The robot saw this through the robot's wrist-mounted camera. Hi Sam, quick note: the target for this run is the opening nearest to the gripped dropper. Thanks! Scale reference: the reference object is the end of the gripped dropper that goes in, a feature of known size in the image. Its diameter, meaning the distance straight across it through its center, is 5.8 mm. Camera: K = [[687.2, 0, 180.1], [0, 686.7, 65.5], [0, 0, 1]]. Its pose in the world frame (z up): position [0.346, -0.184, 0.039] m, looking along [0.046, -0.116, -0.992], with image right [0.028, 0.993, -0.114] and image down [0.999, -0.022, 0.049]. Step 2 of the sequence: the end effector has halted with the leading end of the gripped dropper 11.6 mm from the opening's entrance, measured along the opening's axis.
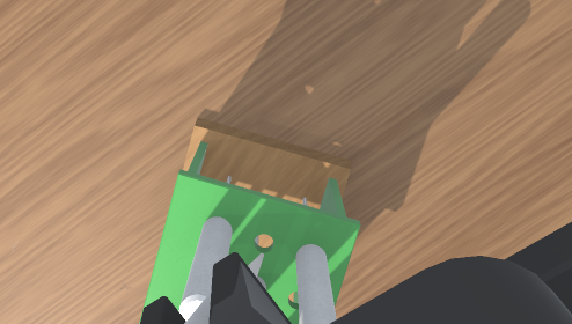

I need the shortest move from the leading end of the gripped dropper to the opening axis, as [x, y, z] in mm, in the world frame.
[1.2, 0.3, -0.1]
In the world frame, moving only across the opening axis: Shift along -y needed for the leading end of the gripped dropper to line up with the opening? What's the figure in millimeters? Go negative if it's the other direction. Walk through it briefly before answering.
Move right ≈ 0.4 mm, along [0.07, 1.00, 0.02]
Move to the far side ≈ 1.2 mm, along [0.99, -0.07, -0.10]
y: 0.4 × 1.0 + 1.2 × -0.07 = 0.3 mm
Final answer: -0.3
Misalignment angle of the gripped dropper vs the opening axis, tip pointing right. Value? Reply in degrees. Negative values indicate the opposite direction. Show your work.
Tip at [262, 255]
20 mm back along its center line: [254, 266]
If it were straight, that would be at [260, 285]
The difference has a component of 6.8 px left
At about 3.73 px/mm, that's 6.8 / 3.73 = 1.8 mm
Its back end leans asin(1.8 / 20) = 5° that way, so its tip points right
Final answer: 5
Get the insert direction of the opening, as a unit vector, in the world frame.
[-0.10, 0.03, -0.99]
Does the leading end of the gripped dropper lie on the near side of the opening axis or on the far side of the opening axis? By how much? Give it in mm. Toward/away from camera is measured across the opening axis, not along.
Near side, 1.2 mm
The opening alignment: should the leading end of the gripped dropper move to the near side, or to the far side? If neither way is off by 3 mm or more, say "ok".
ok
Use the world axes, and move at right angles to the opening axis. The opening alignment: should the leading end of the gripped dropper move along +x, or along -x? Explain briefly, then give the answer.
Move right ≈ 0.4 mm, along [0.07, 1.00, 0.02]
Move to the far side ≈ 1.2 mm, along [0.99, -0.07, -0.10]
x: 0.4 × 0.07 + 1.2 × 0.99 = 1.2 mm
Final answer: +x
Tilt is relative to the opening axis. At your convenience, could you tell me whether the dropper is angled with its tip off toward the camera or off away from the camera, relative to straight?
Away
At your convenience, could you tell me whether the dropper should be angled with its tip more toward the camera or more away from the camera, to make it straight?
Toward
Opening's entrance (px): [263, 243]
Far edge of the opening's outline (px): [263, 252]
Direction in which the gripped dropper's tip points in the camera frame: [0.22, 0.11, 0.97]
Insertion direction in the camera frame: [0.14, -0.15, 0.98]
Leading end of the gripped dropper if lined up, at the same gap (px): [263, 258]
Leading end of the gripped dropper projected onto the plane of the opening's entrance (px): [263, 239]
